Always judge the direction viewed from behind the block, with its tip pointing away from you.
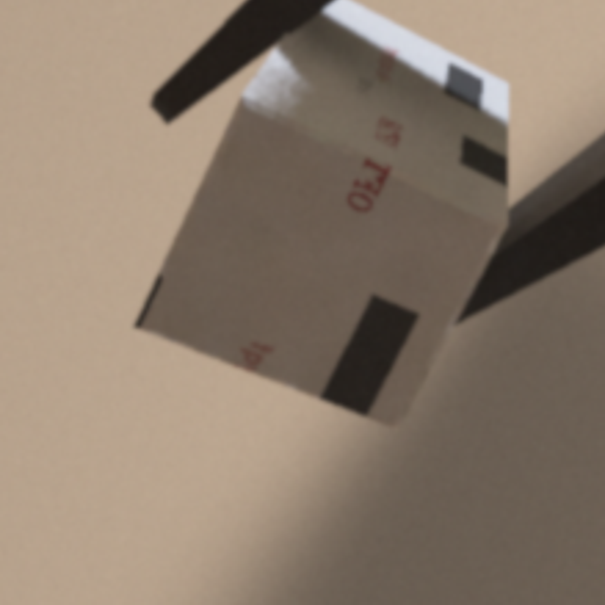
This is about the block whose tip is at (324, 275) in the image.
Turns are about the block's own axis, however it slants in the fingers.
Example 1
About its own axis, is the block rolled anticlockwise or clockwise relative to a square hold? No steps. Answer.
Clockwise
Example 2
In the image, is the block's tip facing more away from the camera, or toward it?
Toward
